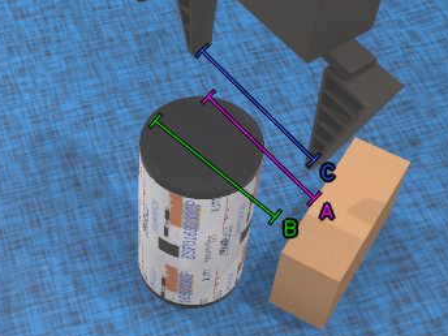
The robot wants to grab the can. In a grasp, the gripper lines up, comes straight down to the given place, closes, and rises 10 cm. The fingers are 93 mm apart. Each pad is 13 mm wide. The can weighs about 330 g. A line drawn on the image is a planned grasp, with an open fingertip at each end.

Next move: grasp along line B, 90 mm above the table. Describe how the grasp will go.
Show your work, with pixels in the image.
Open fingertips: (155, 120) and (275, 217)
Way in: clear.
The fingers overlap it by 32 mm from their tips.
Width at the pads: 64 mm
Once gripped, the pads press on it about 10° from head-on.
Weight: about 330 g
Center of mass: (195, 208), 12 mm horizontally from the middle of where it's gripped
The pads can hold that.
Answer: It's held firmly, and lifts cleanly.
